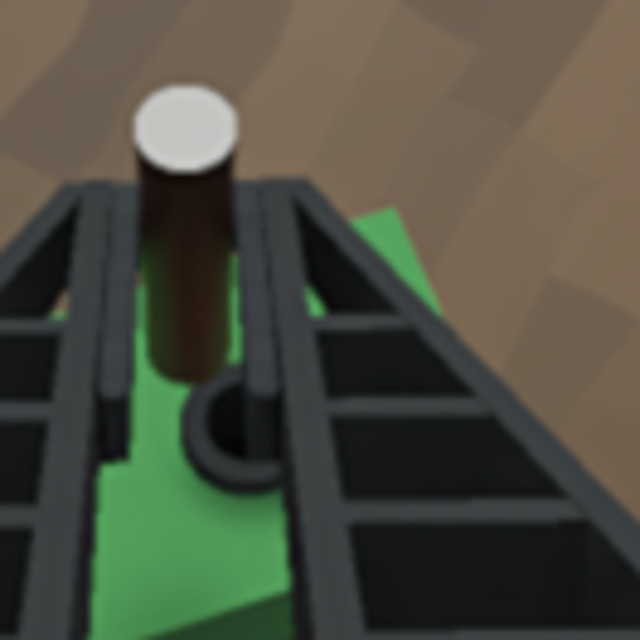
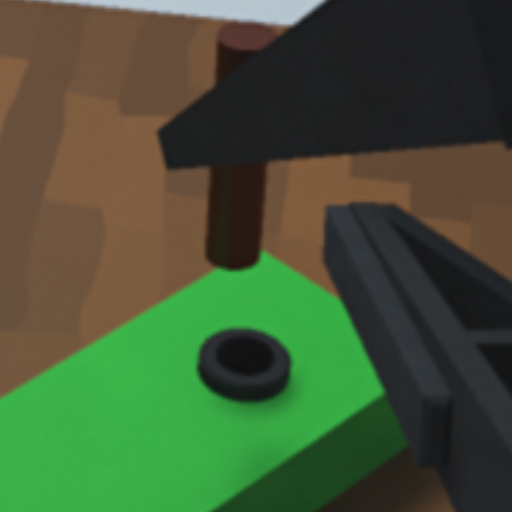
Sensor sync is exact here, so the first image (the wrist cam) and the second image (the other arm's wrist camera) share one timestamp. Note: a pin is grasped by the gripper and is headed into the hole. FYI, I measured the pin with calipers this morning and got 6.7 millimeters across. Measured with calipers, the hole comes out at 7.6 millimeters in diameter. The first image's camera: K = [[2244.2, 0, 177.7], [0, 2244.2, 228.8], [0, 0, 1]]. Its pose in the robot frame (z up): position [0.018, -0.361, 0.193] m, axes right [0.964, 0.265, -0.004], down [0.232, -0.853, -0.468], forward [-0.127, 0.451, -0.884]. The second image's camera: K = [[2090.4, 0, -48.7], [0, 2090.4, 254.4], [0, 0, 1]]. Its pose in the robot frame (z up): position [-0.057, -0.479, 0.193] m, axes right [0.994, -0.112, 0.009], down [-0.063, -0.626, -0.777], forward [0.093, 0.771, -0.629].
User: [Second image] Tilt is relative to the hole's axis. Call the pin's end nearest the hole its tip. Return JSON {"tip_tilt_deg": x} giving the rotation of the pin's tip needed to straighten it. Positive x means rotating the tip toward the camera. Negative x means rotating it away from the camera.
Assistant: {"tip_tilt_deg": -3}
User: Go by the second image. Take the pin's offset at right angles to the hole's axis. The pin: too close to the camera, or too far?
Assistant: Too close
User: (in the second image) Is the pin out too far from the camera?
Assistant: No
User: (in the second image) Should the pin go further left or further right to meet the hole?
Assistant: right
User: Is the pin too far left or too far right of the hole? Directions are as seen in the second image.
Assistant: left
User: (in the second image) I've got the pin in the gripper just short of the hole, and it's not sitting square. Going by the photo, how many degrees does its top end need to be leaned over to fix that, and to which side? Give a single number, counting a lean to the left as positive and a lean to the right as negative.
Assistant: -3°
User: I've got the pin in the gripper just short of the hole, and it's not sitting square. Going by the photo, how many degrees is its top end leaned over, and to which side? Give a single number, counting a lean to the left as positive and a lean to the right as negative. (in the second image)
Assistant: 3°
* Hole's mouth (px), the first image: [248, 421]
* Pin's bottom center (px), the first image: [188, 348]
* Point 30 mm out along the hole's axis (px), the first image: [258, 259]
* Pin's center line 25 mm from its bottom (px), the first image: [185, 167]
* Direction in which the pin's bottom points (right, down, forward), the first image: [0.01, 0.53, 0.85]
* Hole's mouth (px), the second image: [245, 355]
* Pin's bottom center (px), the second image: [232, 254]
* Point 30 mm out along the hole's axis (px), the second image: [270, 164]
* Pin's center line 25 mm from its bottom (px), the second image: [244, 72]
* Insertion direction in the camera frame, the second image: [-0.01, 0.78, 0.63]
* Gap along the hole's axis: 20 mm
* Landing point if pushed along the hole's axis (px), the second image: [217, 377]
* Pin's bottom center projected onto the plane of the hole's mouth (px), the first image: [188, 446]
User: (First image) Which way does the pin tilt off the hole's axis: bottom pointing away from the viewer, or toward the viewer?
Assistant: Toward
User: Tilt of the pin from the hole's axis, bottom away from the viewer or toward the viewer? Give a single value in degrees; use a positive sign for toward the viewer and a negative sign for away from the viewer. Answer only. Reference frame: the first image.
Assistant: +4
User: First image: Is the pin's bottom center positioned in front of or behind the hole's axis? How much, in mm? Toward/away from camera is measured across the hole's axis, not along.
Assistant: In front, 3 mm
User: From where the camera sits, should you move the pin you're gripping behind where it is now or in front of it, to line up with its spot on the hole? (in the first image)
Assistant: Behind
